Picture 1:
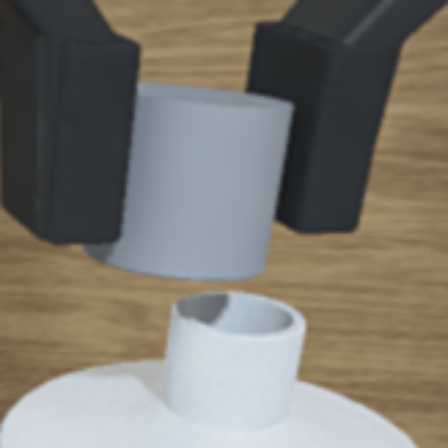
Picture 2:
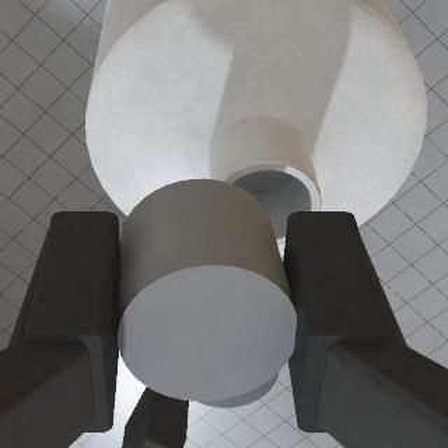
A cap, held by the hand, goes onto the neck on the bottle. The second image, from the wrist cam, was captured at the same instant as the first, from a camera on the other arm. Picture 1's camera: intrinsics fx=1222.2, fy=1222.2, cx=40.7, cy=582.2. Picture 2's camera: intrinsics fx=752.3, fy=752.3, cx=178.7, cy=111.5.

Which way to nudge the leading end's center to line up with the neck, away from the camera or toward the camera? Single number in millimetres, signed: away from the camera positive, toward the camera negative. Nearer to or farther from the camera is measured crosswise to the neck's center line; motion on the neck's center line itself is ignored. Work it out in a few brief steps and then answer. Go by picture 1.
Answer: Picture 1: leading end at [173, 259], neck at [239, 313]
Picture 2: leading end at [196, 242], neck at [266, 206]
Let g be the gap along the axis, d the offset away from picture 1's camera, and s the offset to the right in picture 1
s ≈ -9.8 mm
In picture 1 it looks 5.7 mm out along the axis: 0.94 g + 0.33 d + 0.01 s = 5.7
In picture 2 it looks 4.0 mm out along the axis: 0.65 g - 0.58 d + 0.49 s = 4.0
Solving: g = 8.2 mm, d = -5.9 mm
Answer: 5.9
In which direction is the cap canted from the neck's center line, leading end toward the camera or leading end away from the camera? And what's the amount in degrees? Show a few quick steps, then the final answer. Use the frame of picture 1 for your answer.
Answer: If it were straight, the cap would be seen about 73° from end-on
It's seen about 79° from end-on
Its tail end leans 79 - 73 = 6° away from the camera, so its leading end points toward the camera
Answer: toward, 6 degrees
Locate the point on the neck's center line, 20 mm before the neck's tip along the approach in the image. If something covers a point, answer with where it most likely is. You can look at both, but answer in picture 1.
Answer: [264, 164]
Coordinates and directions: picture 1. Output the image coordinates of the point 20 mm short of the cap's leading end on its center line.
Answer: [195, 95]
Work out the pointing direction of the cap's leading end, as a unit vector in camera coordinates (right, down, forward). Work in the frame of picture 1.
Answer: [-0.09, 0.89, 0.45]
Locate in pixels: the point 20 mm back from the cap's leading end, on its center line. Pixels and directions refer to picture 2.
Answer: [208, 336]
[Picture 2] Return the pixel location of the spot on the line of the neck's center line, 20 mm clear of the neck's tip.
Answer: [279, 298]
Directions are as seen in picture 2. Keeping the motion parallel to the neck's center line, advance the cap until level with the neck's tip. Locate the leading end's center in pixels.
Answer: [195, 208]
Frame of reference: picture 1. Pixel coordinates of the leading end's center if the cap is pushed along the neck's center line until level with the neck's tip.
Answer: [164, 319]
